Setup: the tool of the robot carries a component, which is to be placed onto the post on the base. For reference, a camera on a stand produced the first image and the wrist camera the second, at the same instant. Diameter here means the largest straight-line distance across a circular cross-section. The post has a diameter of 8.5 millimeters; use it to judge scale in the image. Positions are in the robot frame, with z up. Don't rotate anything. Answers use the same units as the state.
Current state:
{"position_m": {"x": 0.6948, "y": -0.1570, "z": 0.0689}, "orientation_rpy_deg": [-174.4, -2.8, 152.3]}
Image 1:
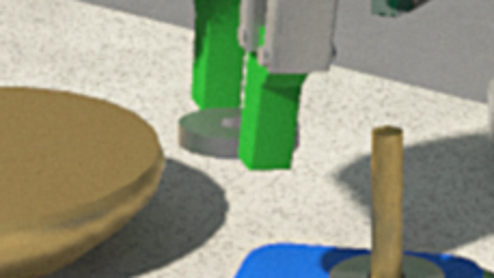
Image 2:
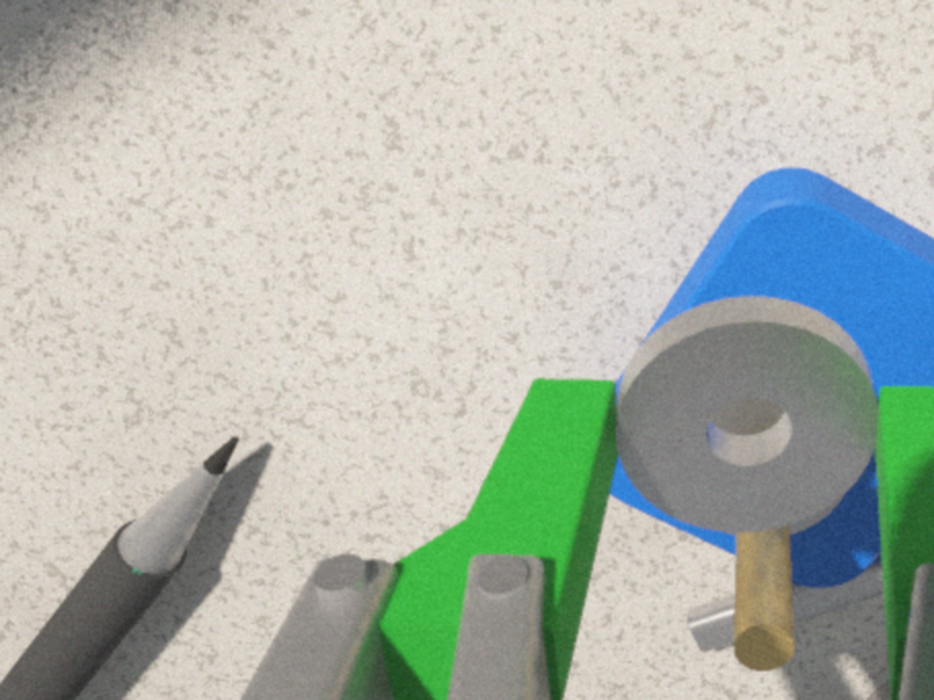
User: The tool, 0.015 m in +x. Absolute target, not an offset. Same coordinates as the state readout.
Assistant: {"x": 0.7098, "y": -0.1570, "z": 0.0689}
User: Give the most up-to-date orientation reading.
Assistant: [-174.4, -2.8, 152.3]
